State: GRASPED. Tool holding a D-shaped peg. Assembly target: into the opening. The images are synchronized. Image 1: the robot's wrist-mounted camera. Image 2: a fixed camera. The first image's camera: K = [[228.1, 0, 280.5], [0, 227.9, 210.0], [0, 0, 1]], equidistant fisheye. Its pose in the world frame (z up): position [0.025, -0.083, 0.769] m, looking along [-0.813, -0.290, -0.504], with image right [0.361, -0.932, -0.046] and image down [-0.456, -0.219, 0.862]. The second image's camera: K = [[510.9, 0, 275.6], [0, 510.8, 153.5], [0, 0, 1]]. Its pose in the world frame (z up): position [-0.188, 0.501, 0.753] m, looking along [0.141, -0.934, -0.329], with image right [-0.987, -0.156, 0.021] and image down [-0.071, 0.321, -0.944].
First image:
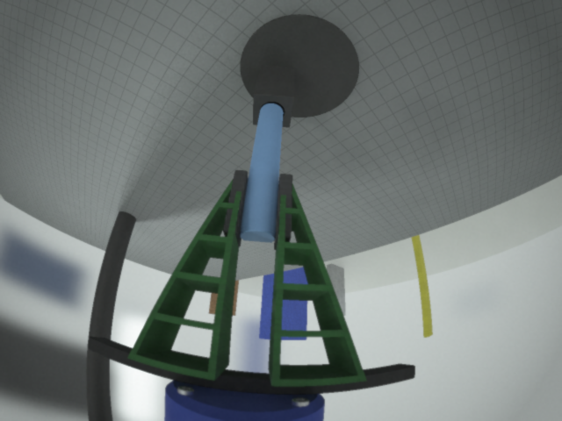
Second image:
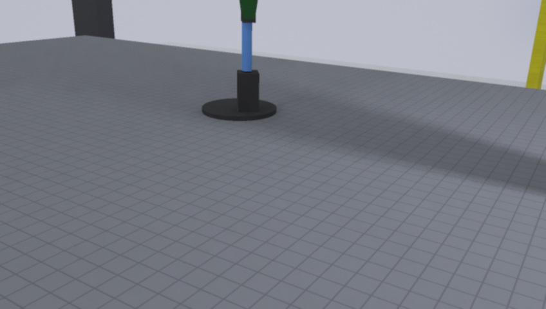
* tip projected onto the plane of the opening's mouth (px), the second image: (247, 71)
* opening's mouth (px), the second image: (247, 71)
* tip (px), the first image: (271, 112)

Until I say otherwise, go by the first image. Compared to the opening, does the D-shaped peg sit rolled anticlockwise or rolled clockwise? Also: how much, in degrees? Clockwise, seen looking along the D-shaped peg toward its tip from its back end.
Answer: 0°
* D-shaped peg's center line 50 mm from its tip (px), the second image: (248, 28)
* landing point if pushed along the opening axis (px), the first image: (271, 111)
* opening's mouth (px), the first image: (272, 111)
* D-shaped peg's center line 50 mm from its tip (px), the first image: (264, 170)
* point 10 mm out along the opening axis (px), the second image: (247, 63)
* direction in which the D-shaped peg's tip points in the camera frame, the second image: [-0.02, 0.95, 0.33]
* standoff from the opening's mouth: 1.1 mm
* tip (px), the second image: (247, 70)
